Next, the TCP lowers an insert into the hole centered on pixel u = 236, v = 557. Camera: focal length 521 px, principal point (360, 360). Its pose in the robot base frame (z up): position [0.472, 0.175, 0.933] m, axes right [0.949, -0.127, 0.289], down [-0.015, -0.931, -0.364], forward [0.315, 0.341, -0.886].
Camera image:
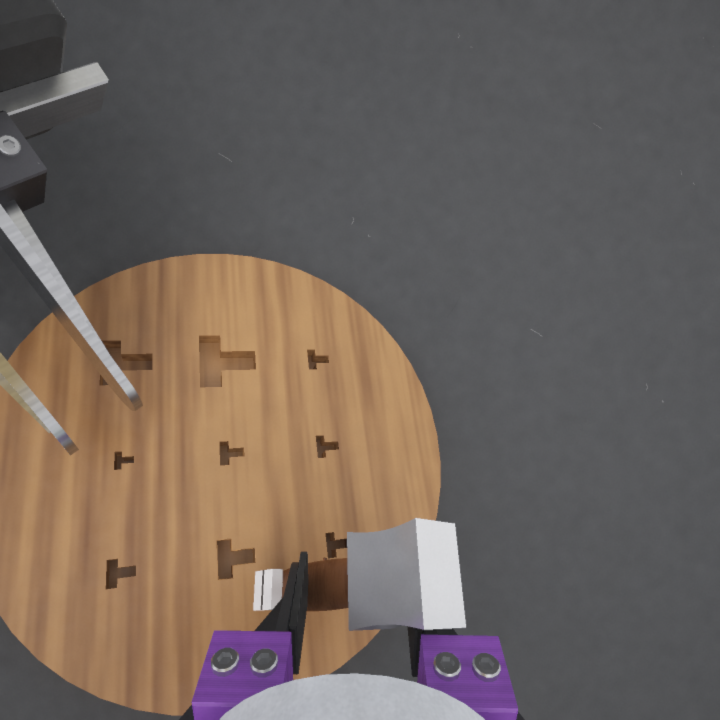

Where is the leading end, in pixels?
(268, 590)

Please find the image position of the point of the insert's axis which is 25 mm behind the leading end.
(318, 585)

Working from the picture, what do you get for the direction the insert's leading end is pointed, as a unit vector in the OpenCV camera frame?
[-0.68, 0.35, 0.65]

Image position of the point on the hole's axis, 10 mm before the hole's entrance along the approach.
(239, 556)

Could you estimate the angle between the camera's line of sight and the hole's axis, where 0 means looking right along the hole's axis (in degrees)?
5

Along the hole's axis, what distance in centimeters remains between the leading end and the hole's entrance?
Can't tell exactly from nearly end-on: probably 0 to 1.4 cm. A look from the side would settle it.

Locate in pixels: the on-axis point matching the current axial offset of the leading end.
(237, 557)

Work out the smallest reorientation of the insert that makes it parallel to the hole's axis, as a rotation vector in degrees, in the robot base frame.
[1, -26, 0]

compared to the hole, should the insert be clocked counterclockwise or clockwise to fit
counterclockwise

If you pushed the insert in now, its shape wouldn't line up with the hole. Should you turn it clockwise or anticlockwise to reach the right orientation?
Turn it anticlockwise.

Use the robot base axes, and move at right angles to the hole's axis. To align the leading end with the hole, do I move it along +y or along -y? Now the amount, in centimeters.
1.1 cm +y

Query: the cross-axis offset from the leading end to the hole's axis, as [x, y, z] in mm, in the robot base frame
[-9.1, 11.1, 0.0]

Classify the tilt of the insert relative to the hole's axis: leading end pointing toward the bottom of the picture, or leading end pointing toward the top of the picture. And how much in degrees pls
4° down

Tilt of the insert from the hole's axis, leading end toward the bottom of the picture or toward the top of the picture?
Down

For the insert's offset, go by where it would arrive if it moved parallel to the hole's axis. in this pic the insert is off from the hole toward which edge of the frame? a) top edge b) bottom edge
b

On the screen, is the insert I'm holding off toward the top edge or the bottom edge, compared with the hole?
bottom

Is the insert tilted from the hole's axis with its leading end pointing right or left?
Left

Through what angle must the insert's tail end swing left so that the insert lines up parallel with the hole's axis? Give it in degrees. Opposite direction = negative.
26
